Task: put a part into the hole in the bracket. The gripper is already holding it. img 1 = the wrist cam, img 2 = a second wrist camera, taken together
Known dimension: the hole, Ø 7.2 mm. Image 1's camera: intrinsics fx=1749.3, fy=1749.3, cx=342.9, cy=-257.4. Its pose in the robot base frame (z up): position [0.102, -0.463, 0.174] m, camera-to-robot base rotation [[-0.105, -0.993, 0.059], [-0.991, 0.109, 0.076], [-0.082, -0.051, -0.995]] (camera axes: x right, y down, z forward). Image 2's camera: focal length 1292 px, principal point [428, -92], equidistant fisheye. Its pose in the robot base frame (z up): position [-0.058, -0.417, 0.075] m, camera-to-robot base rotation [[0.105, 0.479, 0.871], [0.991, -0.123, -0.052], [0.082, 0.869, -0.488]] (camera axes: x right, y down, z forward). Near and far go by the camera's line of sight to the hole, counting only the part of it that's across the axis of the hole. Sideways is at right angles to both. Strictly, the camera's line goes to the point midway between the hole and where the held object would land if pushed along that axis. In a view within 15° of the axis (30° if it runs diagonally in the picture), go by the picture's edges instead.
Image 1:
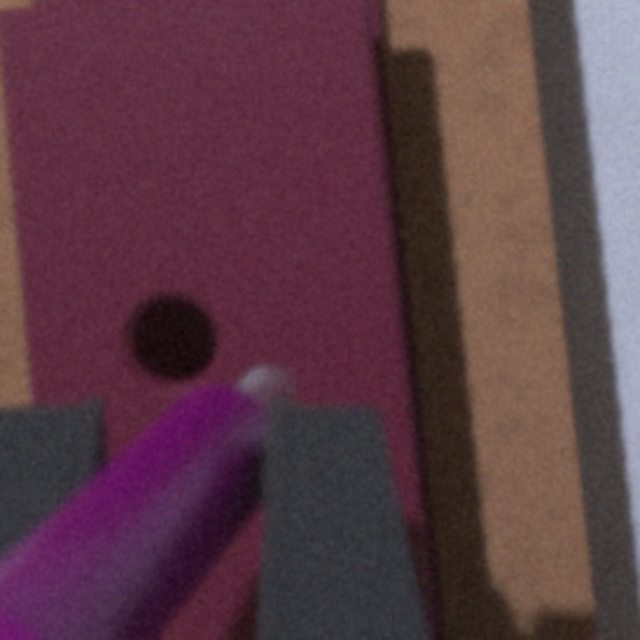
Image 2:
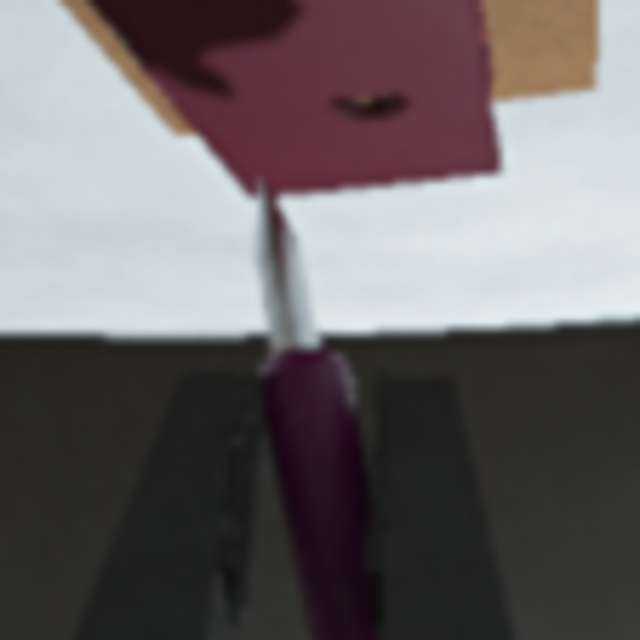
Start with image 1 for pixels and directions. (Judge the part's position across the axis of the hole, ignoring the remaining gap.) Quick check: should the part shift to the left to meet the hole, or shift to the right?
It should shift to the left.

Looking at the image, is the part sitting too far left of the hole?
No

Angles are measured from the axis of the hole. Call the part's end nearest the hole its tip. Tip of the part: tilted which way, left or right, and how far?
8° to the right
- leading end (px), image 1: [291, 374]
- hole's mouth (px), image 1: [172, 345]
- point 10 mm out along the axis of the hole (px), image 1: [149, 383]
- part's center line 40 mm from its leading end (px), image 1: [114, 565]
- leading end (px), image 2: [263, 179]
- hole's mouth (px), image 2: [367, 106]
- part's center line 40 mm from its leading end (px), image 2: [346, 583]
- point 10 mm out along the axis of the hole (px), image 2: [373, 202]
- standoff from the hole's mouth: 6.9 mm
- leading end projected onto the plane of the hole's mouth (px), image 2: [261, 113]
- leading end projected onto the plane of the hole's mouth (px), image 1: [300, 348]

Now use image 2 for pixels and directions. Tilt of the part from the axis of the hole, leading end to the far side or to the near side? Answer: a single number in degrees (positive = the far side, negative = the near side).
-1

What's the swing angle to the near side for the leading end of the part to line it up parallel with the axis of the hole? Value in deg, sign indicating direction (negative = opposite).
-1
